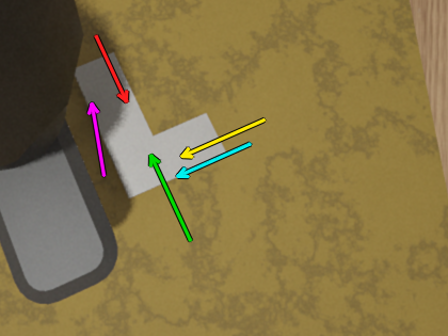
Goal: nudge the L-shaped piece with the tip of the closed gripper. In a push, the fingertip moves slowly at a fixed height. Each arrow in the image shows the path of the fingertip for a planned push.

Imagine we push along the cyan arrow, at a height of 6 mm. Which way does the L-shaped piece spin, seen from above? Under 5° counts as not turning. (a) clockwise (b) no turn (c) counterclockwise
a
